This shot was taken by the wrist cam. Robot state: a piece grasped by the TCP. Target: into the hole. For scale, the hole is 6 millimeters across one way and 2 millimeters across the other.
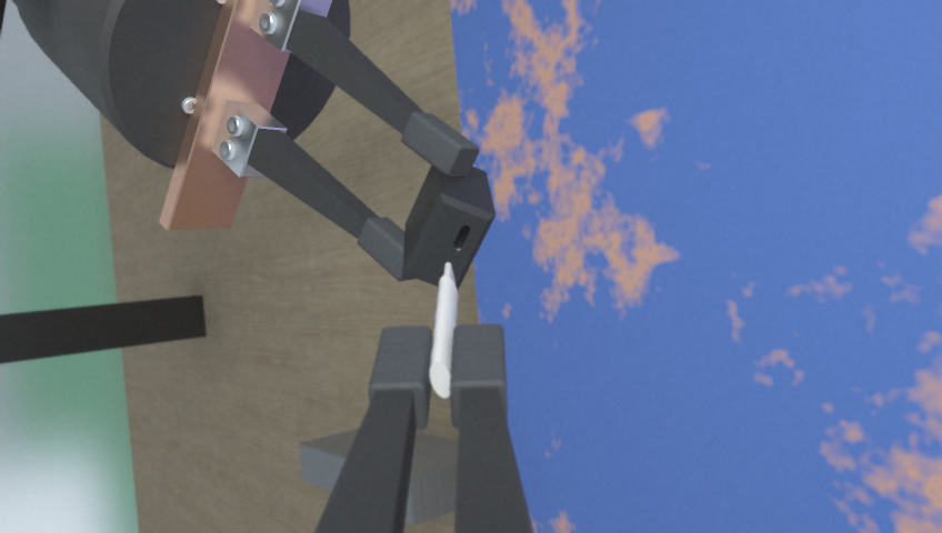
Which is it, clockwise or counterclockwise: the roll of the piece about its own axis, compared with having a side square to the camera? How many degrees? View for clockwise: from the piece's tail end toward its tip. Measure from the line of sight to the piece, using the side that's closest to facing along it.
counterclockwise, 17 degrees
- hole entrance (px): [462, 237]

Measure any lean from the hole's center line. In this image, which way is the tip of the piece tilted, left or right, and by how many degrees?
Right, 4 degrees
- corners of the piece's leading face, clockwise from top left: [444, 262], [450, 261], [455, 283], [449, 284]
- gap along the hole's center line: 17 mm
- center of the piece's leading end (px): [450, 273]

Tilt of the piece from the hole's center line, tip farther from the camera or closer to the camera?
farther

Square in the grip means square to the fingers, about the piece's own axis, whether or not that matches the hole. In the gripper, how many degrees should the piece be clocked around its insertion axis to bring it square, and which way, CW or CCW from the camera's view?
9° CW

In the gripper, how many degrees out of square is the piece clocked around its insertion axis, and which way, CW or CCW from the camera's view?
9° CCW
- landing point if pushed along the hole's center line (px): [447, 239]
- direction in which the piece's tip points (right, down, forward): [0.01, -0.43, 0.90]
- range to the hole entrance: 16.5 cm

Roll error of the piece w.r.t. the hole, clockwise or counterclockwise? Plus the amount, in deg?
counterclockwise, 36 degrees

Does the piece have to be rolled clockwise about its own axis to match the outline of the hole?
yes

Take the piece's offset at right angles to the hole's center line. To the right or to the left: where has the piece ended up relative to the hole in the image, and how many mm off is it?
To the left, 3 mm

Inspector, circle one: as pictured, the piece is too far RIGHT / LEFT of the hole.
Left
